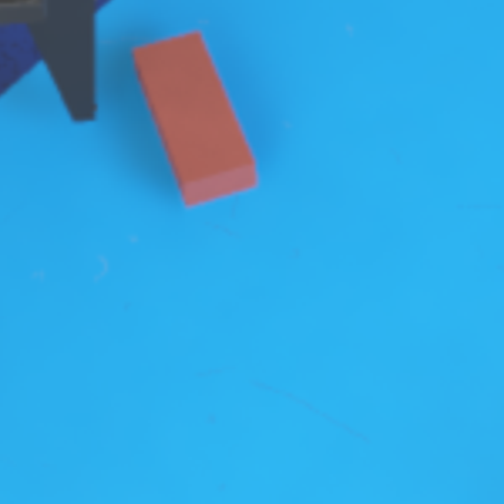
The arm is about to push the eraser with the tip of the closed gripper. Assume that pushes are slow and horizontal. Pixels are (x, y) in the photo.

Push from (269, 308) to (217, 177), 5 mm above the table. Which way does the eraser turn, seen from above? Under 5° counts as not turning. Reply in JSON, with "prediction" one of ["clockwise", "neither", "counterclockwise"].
{"prediction": "neither"}
